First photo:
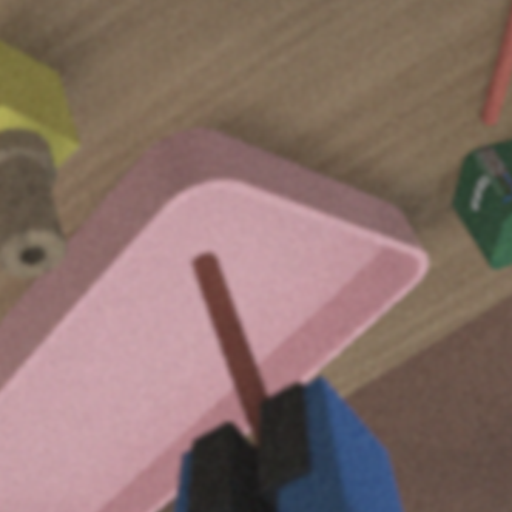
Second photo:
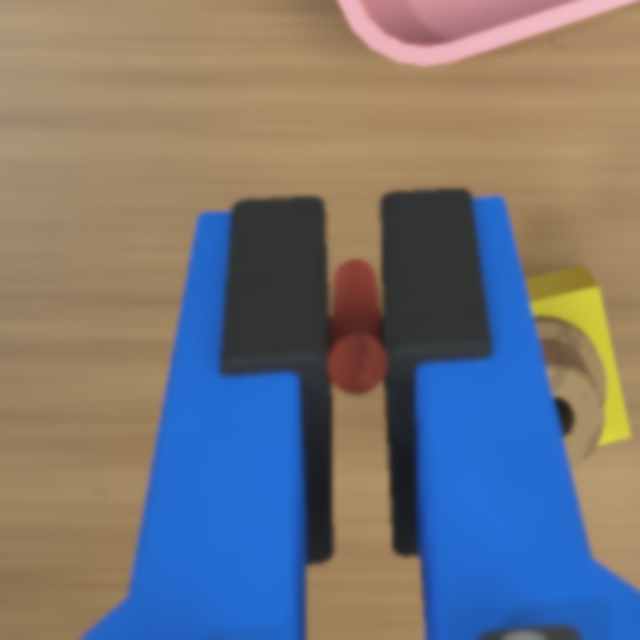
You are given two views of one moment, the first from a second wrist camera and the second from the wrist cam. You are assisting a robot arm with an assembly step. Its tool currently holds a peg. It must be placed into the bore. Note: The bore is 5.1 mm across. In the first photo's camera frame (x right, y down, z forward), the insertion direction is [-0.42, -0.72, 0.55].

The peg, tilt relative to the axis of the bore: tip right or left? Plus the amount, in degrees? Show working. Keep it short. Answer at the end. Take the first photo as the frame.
Tip at (204, 260)
20 mm back along its center line: (238, 356)
If it were straight, that would be at (243, 352)
The difference has a component of 5.2 px left
At about 6.06 px/mm, that's 5.2 / 6.06 = 0.9 mm
Its tail end leans asin(0.9 / 20) = 3° that way, so its tip points right
Final answer: right, 3°

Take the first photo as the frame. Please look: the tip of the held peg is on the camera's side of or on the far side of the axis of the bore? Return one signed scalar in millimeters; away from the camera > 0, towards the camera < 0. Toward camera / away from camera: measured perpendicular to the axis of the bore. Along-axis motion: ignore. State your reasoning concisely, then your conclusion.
The first photo: tip at (204, 260), bore at (33, 255)
The second photo: tip at (355, 280), bore at (553, 418)
Let g be the gap along the axis, d the offset away from the first photo's camera, and s the offset to the right in the first photo
s ≈ 28.0 mm
In the first photo it looks 8.6 mm out along the axis: 0.78 g + 0.63 d - 0.07 s = 8.6
In the second photo it looks -20.9 mm out along the axis: 0.22 g - 0.74 d - 0.64 s = -20.9
Solving: g = 8.3 mm, d = 6.5 mm
Final answer: 6.5

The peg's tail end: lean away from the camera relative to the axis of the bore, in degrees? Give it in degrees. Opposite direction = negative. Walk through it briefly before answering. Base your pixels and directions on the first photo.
Tip at (204, 260)
20 mm back along its center line: (238, 356)
If it were straight, that would be at (243, 352)
The difference has a component of 2.1 px away from the camera
At about 3.07 px/mm, that's 2.1 / 3.07 = 0.7 mm
Its tail end leans asin(0.7 / 20) = 2° that way, so its tip points towards the camera
Final answer: 2

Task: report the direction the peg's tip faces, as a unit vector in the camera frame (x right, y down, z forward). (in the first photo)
[-0.38, -0.75, 0.54]

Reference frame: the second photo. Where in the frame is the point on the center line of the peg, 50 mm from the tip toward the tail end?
(357, 354)

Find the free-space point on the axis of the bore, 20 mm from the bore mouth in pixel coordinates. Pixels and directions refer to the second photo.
(566, 460)

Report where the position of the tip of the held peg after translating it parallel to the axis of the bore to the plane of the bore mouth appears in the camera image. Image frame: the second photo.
(358, 270)

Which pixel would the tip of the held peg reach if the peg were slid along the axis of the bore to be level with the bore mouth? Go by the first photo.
(190, 226)
